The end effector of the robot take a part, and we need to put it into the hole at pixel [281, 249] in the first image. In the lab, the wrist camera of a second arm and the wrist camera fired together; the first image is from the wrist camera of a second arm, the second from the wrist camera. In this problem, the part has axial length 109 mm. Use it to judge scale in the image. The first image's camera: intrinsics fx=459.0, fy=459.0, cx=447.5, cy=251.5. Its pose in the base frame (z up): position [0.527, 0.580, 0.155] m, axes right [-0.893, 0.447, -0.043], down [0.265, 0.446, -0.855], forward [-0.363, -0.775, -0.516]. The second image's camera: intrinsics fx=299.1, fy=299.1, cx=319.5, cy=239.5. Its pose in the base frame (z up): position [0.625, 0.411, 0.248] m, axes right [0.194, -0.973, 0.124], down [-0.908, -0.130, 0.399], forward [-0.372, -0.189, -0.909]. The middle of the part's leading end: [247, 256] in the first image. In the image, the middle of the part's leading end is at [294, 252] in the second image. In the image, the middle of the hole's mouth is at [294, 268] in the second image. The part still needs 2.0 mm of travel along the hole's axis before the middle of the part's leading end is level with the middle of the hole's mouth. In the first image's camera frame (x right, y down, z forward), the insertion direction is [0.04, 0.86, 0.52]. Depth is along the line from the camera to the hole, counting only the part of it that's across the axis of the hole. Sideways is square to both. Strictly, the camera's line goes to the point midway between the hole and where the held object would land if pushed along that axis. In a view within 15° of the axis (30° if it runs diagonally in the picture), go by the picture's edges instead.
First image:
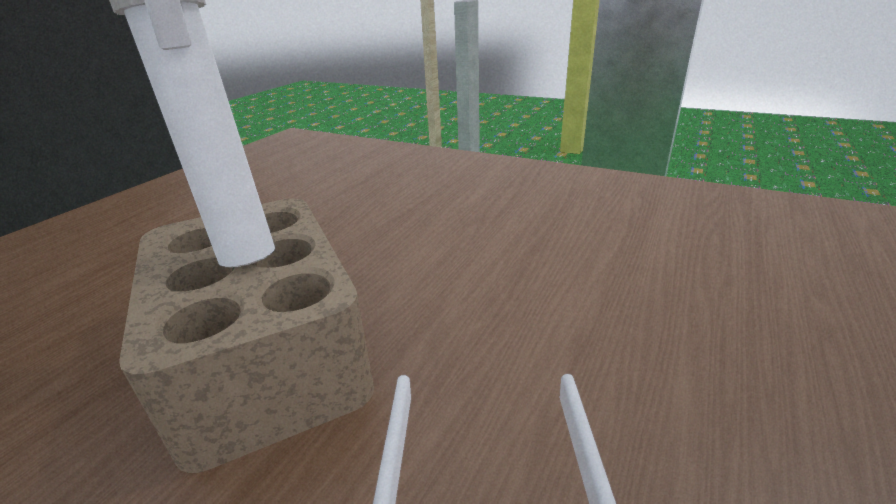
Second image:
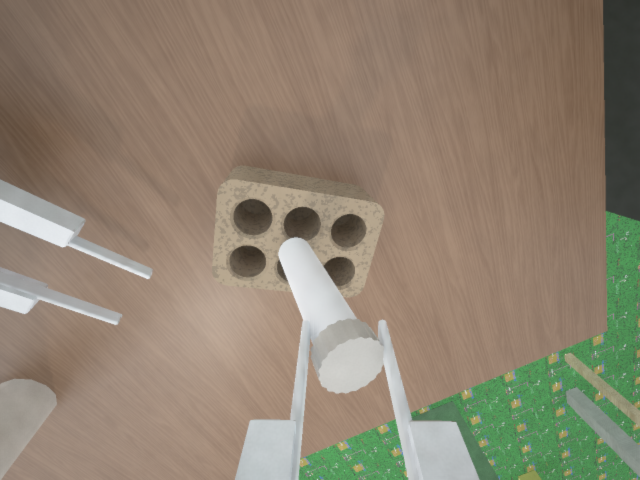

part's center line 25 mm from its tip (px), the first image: [228, 202]
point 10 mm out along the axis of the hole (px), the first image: [275, 230]
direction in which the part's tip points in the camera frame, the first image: [0.14, 0.91, 0.39]
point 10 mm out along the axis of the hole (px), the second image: [295, 275]
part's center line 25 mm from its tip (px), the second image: [302, 268]
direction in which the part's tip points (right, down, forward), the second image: [-0.29, -0.39, 0.87]
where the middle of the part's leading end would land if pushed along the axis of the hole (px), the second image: [294, 250]
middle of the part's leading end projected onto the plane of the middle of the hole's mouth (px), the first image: [249, 260]
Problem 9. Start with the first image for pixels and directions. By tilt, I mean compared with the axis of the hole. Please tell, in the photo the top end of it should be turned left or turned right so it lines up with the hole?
right
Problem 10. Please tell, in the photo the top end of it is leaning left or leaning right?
left
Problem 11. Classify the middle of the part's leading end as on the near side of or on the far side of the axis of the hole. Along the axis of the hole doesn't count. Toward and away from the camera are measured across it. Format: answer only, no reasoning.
near side
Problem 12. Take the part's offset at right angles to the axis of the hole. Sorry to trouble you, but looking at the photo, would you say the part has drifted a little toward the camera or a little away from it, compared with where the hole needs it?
toward
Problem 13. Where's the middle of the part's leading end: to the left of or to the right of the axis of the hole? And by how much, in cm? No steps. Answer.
1.4 cm left
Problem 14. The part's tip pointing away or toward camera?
toward
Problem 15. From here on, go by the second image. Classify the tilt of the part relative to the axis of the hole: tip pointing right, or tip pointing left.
left
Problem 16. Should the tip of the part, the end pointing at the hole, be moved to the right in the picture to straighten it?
Yes
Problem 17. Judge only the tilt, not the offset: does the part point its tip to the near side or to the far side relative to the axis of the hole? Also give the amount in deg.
1° to the near side
